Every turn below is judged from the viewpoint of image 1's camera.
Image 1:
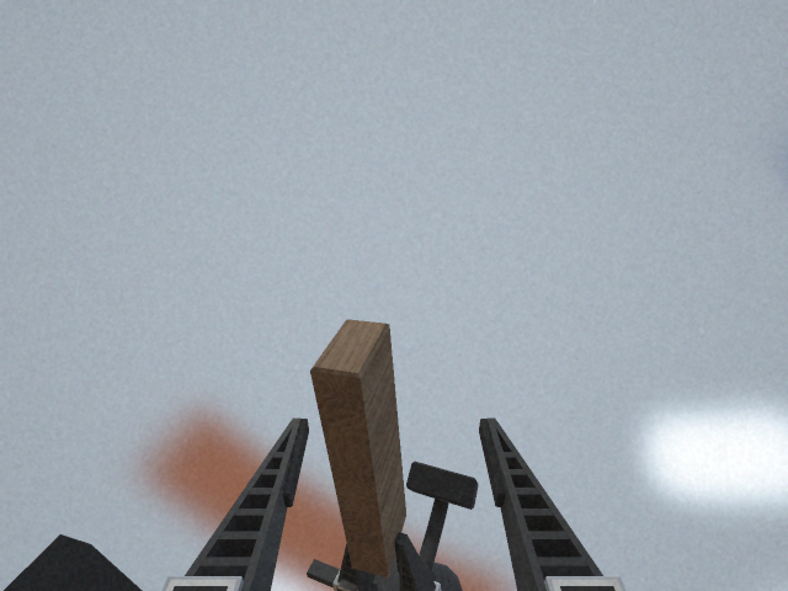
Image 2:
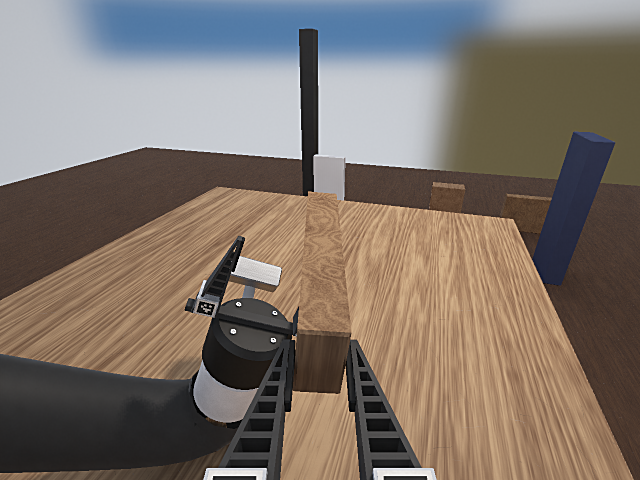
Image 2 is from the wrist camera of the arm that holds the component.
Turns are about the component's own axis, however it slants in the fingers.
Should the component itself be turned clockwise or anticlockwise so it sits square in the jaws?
clockwise
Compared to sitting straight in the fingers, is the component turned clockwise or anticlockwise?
anticlockwise
